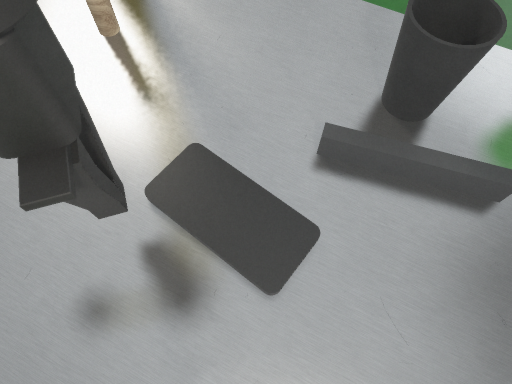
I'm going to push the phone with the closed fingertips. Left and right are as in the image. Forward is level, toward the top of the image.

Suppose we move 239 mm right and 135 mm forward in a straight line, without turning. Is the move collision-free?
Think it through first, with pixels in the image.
Path of the gripper's tip: (111, 201) to (408, 64)
Height above the table: 59 mm to 59 mm
After 250 mm, a finger hits the cup at (413, 22).
Answer: No
